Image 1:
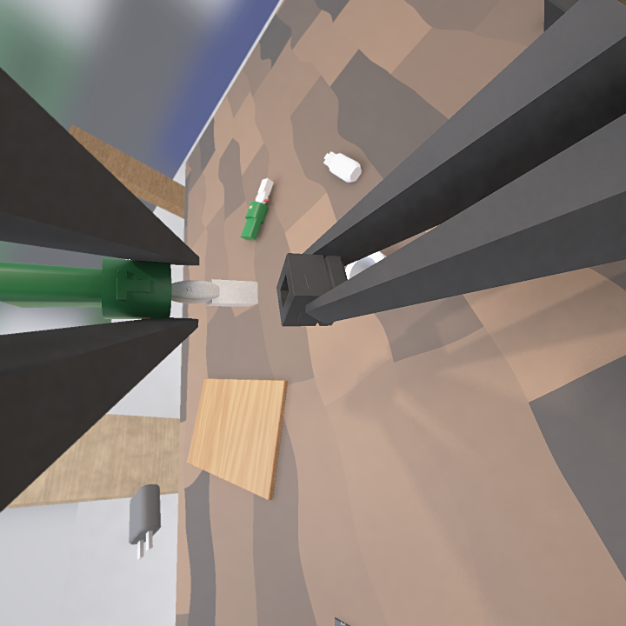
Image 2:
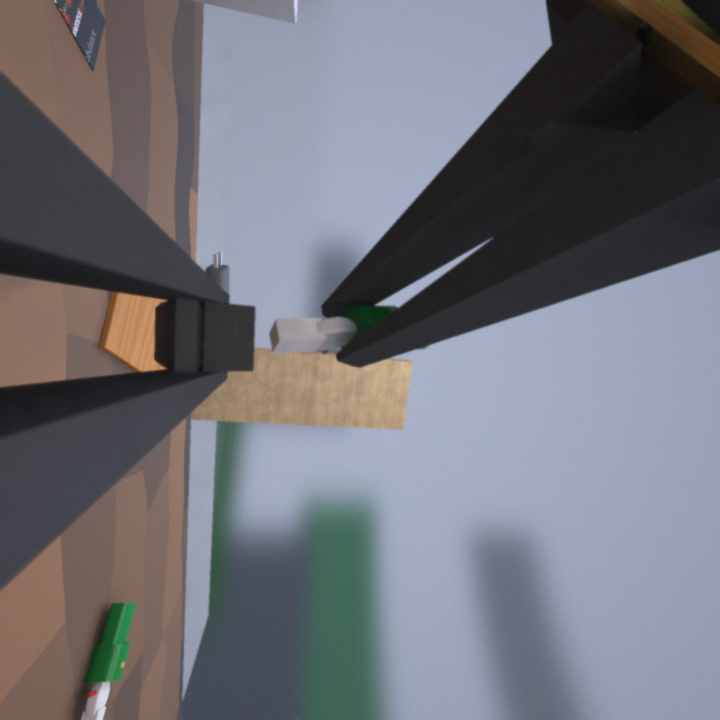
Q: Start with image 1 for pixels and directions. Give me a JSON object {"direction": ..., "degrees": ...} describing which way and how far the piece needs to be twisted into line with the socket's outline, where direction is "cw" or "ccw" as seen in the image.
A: {"direction": "ccw", "degrees": 27}
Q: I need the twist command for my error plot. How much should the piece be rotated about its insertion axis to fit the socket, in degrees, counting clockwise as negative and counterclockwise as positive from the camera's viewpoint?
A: 27°
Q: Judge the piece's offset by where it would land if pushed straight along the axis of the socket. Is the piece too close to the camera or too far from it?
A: Too far
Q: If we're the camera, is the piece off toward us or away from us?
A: away from us
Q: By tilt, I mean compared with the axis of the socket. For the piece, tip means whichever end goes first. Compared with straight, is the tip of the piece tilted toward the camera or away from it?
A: The tip is tilted 10° away from the camera.
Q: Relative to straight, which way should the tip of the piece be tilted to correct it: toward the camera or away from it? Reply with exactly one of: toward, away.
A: toward
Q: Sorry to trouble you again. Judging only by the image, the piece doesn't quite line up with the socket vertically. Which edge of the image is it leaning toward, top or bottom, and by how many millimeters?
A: Bottom, 1.7 mm
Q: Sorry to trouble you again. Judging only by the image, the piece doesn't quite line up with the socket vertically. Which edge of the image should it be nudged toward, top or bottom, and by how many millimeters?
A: Top, 1.7 mm
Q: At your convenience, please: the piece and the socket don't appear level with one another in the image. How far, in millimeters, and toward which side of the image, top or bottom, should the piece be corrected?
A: Toward the top, 1.7 mm
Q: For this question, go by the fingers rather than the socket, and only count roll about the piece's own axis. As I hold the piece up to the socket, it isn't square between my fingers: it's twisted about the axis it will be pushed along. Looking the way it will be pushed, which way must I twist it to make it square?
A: Clockwise
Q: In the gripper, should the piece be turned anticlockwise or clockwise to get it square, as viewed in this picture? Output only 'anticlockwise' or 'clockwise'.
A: clockwise
